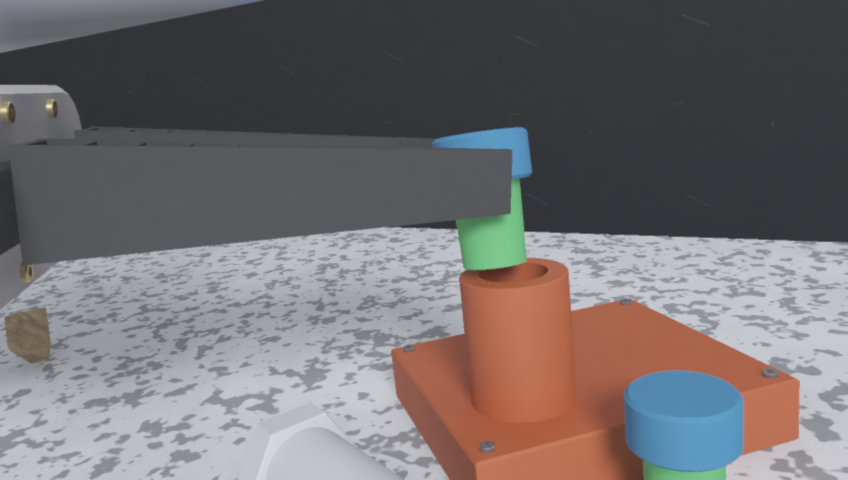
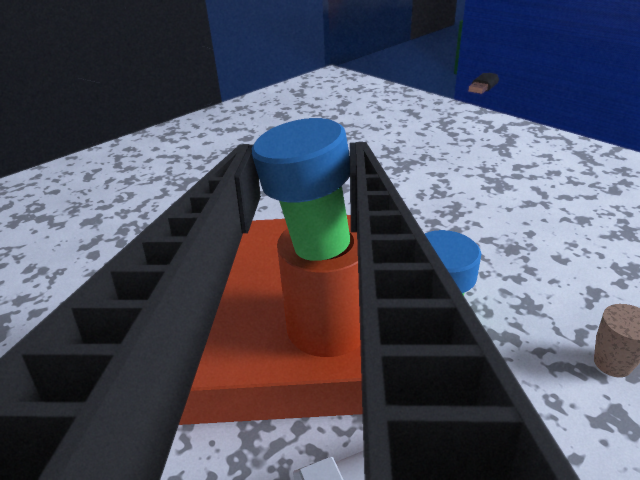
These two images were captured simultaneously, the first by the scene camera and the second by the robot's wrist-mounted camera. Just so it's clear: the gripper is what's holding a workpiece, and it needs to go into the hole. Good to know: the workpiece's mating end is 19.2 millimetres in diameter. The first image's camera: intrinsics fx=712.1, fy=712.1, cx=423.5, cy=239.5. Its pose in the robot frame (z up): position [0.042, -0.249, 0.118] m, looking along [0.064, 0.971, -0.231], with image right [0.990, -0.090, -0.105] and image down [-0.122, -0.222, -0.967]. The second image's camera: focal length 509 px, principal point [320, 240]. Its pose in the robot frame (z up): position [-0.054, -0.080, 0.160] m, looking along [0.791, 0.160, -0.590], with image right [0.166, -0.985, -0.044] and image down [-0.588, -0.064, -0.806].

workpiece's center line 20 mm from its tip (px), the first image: [486, 194]
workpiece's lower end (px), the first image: [494, 263]

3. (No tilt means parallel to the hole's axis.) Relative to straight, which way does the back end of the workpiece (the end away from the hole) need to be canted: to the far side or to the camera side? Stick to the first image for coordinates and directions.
Camera side
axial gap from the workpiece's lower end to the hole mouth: 3 mm
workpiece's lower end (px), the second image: [322, 242]
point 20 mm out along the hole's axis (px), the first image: [507, 204]

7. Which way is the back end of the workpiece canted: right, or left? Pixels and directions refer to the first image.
It's canted left.

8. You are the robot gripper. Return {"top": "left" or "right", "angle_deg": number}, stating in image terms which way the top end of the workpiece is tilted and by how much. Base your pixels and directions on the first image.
{"top": "left", "angle_deg": 2.3}
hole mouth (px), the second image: [324, 241]
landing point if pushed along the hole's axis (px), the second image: [322, 250]
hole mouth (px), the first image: [513, 272]
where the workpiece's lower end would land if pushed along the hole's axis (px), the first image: [495, 274]
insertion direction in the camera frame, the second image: [0.04, 0.81, 0.59]
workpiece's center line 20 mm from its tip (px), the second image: [309, 189]

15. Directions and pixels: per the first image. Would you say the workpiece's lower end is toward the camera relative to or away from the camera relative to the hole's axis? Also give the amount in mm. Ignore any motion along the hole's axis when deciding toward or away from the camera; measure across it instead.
1 mm toward

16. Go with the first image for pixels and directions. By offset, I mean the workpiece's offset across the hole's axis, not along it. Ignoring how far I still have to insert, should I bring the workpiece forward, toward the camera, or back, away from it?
I should bring it back.

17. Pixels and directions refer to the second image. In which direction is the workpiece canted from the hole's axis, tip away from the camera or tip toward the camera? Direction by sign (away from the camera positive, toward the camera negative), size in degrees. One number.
-0.8
